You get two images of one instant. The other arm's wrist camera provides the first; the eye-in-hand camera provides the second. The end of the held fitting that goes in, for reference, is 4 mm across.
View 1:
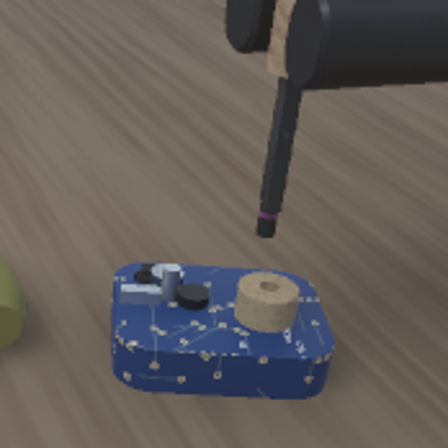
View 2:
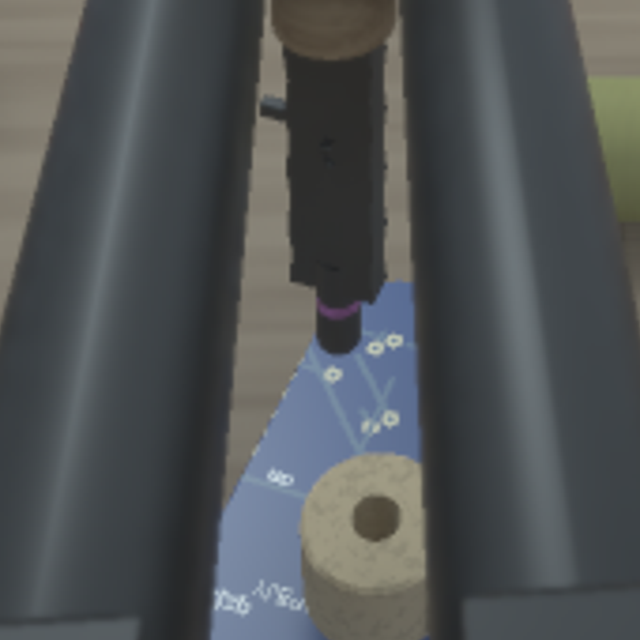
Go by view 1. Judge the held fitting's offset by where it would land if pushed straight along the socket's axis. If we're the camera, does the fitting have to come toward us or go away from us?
away from us

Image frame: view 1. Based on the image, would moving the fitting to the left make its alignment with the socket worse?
Yes
